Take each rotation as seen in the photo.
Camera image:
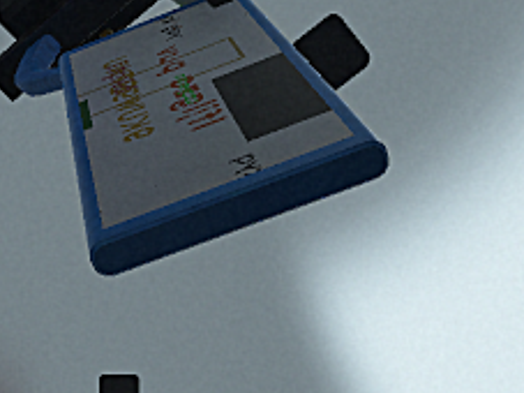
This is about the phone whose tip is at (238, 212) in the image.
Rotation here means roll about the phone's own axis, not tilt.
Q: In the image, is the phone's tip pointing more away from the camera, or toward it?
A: toward
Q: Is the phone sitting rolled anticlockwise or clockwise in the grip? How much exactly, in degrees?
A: 20° clockwise
